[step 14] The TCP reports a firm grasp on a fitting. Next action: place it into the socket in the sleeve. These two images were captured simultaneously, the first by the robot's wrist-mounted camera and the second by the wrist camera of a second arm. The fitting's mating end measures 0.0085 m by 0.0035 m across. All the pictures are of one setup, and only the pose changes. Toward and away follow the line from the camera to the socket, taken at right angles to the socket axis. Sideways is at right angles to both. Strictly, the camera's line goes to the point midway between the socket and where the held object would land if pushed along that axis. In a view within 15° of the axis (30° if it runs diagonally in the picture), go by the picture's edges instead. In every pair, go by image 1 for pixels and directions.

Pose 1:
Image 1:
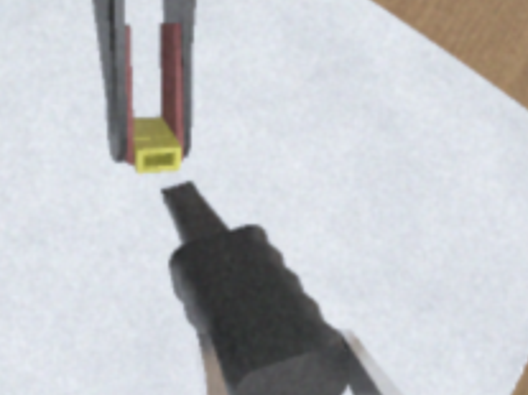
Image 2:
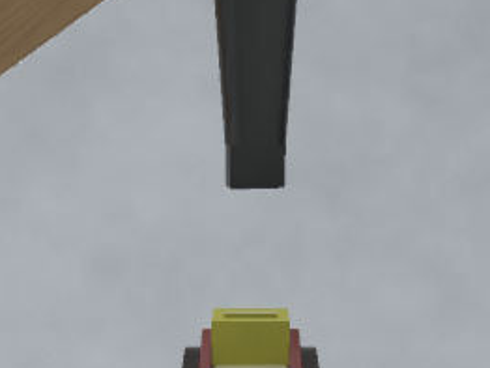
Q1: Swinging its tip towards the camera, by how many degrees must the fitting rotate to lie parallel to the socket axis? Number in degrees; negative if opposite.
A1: 0
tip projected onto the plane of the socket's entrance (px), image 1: (157, 156)
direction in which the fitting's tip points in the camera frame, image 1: [-0.20, -0.39, 0.90]

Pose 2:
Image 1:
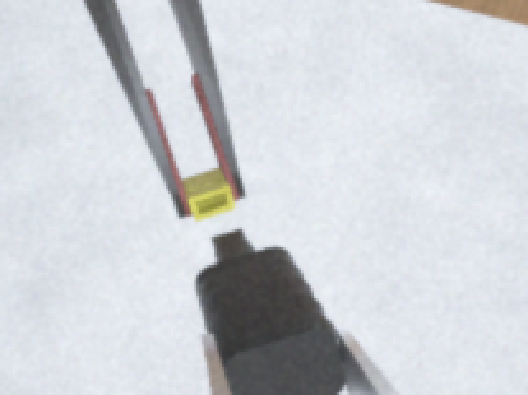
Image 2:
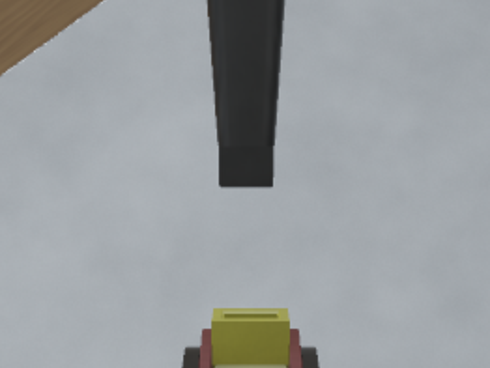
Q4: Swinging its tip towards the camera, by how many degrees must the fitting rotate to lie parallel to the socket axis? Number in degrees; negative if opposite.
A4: 0
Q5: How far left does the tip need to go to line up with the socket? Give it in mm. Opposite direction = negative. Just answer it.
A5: +0.3
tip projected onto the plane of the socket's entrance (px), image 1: (218, 216)
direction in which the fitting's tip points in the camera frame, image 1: [0.00, -0.19, 0.98]

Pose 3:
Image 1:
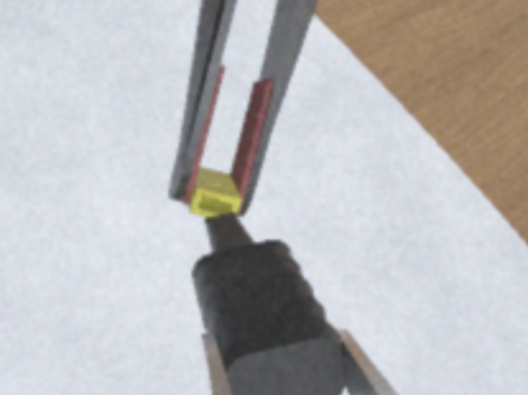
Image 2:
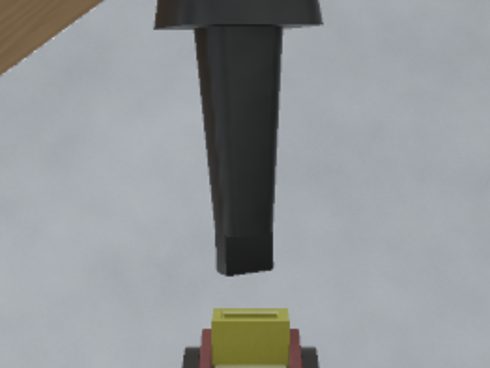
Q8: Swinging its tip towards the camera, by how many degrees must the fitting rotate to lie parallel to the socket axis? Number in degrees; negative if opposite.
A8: -1
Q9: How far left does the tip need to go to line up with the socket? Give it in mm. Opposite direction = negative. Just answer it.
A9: +0.1
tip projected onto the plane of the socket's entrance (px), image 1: (217, 211)
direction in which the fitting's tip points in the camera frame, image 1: [-0.03, -0.27, 0.96]
